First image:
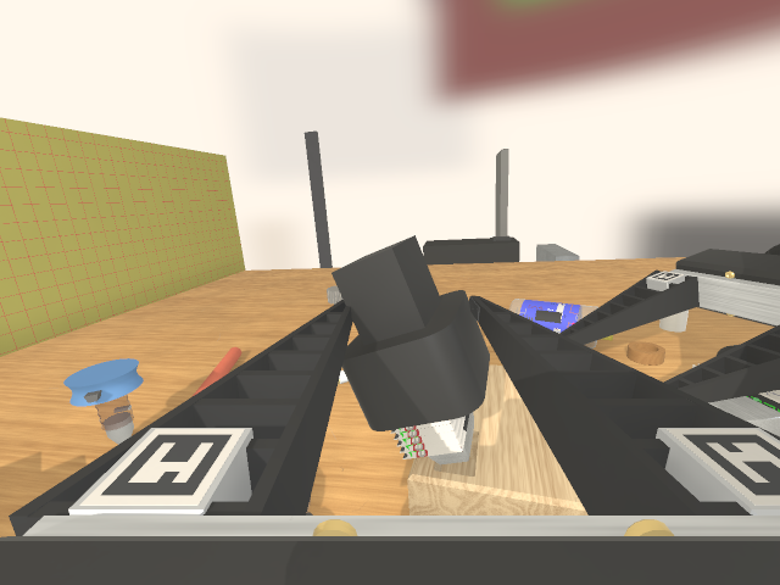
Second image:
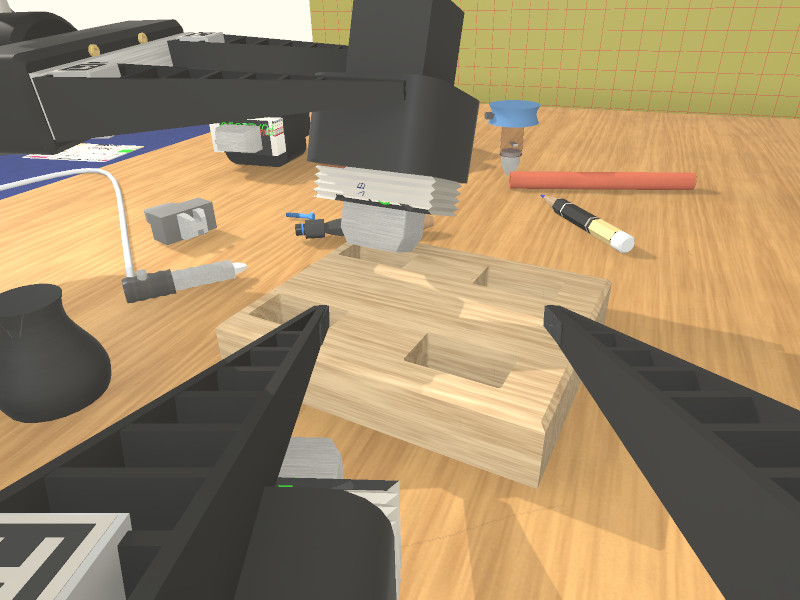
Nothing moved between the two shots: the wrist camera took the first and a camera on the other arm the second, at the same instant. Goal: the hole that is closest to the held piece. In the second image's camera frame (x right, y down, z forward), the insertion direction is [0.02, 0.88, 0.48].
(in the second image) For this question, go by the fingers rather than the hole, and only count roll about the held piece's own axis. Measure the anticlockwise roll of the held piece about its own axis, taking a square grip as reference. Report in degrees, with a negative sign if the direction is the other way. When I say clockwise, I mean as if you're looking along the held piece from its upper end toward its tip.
-20
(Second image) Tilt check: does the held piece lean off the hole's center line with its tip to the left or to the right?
left
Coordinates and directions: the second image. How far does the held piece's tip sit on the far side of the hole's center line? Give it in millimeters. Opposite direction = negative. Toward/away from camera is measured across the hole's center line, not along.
0.0
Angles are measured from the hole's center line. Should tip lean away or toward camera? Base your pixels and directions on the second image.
away
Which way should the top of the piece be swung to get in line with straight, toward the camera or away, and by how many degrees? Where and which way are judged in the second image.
Toward the camera, 17°
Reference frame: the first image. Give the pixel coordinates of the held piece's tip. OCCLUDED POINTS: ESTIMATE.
[457, 444]
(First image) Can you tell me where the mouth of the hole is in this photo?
[457, 449]
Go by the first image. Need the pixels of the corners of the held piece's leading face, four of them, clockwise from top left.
[448, 430], [474, 426], [468, 461], [439, 464]
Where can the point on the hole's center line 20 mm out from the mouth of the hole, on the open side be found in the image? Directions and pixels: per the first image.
[457, 413]
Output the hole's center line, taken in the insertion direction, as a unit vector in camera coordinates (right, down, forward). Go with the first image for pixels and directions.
[0.07, 0.96, 0.25]
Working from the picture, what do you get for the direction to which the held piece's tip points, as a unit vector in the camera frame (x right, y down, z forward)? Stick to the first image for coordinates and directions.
[0.39, 0.91, 0.15]
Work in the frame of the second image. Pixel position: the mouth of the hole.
[379, 253]
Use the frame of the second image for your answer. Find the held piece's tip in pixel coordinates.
[379, 247]
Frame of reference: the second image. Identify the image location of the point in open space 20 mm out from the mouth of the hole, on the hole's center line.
[377, 209]
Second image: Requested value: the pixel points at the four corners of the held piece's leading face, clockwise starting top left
[346, 243], [364, 242], [411, 251], [396, 252]
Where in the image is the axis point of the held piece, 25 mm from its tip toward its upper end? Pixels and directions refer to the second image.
[386, 189]
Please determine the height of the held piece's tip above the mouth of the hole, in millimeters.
2.8 mm
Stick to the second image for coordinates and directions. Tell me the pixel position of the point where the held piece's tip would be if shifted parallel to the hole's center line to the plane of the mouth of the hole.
[379, 253]
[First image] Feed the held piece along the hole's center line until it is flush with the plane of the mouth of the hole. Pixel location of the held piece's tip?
[457, 449]
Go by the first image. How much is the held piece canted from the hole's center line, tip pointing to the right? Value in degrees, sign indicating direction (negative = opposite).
20
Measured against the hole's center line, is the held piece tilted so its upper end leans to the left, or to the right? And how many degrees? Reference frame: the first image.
left, 20°
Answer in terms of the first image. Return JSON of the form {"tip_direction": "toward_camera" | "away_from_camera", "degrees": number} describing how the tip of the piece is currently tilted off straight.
{"tip_direction": "toward_camera", "degrees": 2}
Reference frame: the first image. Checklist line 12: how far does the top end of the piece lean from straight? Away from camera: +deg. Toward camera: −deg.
2°
